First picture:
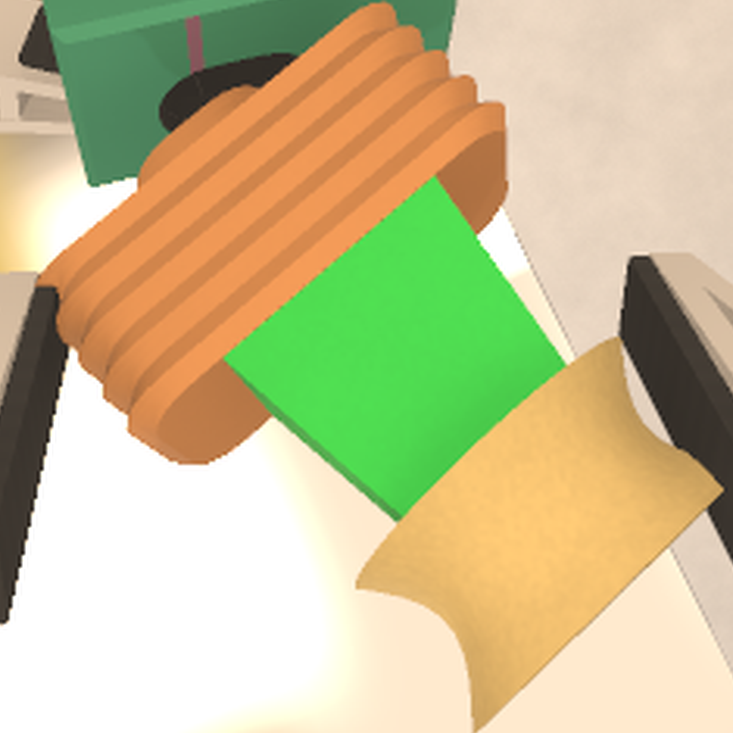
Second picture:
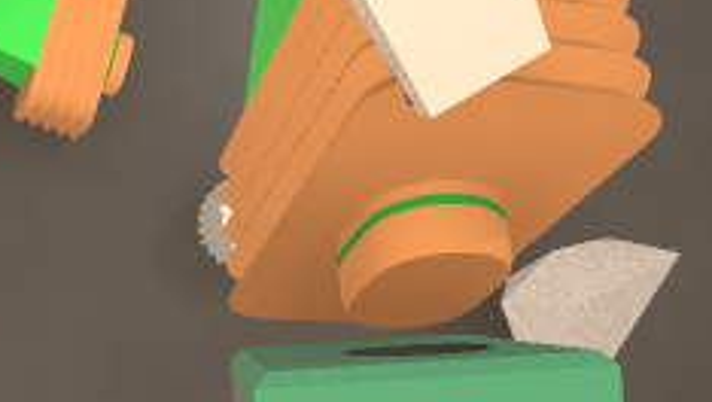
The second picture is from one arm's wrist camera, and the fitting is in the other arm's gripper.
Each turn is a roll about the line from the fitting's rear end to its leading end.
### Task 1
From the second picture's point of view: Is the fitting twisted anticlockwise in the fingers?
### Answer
no

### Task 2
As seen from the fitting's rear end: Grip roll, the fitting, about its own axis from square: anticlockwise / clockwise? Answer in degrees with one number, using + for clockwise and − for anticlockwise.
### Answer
-14

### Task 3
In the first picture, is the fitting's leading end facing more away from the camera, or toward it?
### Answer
away

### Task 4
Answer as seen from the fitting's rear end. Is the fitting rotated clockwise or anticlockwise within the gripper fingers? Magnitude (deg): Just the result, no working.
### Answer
14 degrees anticlockwise

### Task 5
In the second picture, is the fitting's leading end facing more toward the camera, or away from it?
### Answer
toward
